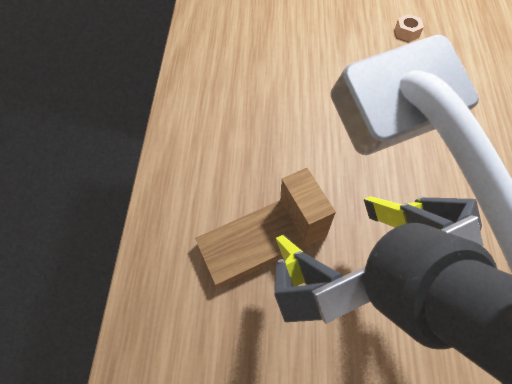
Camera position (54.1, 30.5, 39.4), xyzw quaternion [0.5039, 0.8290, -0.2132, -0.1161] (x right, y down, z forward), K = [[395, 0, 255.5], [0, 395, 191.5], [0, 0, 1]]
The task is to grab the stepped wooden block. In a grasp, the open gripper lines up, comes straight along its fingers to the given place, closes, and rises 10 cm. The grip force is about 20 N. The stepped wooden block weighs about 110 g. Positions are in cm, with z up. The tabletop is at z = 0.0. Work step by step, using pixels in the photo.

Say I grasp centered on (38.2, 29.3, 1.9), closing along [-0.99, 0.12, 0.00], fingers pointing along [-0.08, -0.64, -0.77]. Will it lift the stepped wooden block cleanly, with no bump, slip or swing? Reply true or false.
Open fingertips: (306, 270) and (346, 207)
Their height above the table: 1.9 cm
Way in: clear.
The fingers overlap it by 0.5 cm from their tips.
They only catch its edge, so the first finger pushes it aside.
Answer: false
